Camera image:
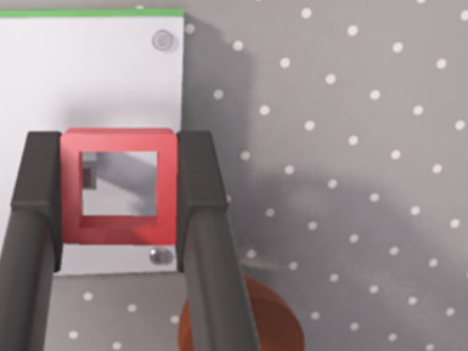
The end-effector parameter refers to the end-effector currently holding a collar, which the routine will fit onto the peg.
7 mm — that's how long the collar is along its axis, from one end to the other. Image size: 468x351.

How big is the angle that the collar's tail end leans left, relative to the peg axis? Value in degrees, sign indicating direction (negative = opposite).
5

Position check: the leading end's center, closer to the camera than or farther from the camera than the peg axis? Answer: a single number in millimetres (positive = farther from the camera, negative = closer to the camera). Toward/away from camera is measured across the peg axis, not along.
-1.8

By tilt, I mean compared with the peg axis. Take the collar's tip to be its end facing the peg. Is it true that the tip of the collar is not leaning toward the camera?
Yes

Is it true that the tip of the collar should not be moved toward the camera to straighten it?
No

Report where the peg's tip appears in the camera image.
(80, 177)

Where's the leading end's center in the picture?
(119, 179)

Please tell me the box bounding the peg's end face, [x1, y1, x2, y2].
[70, 167, 91, 187]

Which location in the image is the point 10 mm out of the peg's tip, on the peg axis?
(79, 197)

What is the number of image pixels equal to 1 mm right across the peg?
4.3

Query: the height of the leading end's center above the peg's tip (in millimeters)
6.2

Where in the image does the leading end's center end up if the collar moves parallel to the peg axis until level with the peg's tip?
(117, 168)

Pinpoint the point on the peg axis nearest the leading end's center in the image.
(80, 189)
